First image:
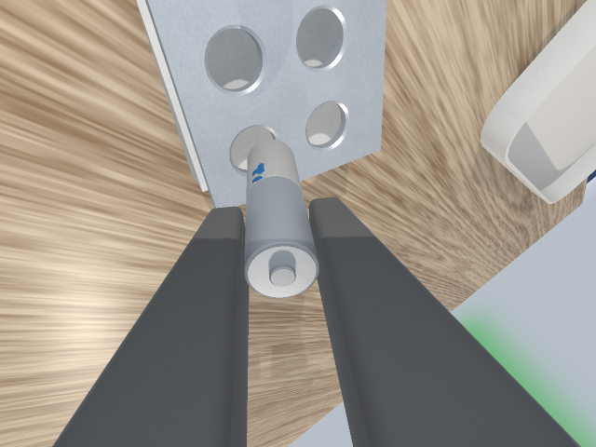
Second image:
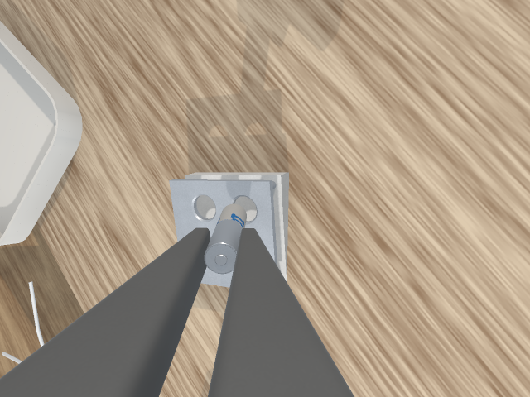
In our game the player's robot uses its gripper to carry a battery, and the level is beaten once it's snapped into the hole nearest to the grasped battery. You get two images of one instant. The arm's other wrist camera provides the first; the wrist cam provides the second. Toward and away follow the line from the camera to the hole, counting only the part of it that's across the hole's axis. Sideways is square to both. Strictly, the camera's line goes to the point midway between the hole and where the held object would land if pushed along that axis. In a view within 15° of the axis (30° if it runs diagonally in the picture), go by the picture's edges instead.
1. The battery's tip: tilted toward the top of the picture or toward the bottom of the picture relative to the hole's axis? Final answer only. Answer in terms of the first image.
Up
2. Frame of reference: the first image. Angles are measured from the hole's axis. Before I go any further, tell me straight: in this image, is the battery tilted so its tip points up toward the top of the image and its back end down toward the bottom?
Yes
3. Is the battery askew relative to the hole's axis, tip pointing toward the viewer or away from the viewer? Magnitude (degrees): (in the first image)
Away, 16°
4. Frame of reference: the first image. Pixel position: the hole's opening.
(256, 151)
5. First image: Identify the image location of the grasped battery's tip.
(271, 161)
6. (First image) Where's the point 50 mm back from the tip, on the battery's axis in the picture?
(282, 273)
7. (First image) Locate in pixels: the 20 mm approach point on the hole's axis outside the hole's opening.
(283, 178)
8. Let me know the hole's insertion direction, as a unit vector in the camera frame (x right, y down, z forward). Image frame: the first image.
[-0.48, -0.52, 0.70]
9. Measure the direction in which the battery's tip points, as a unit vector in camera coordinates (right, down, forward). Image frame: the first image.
[-0.12, -0.57, 0.82]
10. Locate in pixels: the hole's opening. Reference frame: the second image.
(243, 210)
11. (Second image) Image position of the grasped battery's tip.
(234, 215)
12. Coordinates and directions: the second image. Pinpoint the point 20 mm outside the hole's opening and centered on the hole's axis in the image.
(226, 220)
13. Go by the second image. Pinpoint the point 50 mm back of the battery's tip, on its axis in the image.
(221, 259)
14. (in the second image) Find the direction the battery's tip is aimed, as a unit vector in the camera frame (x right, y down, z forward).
[0.00, -0.30, 0.95]
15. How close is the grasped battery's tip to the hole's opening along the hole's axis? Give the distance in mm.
9.8 mm
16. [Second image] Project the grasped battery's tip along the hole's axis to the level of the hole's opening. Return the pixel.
(242, 211)
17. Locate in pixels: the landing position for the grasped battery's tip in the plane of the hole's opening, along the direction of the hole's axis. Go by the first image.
(258, 149)
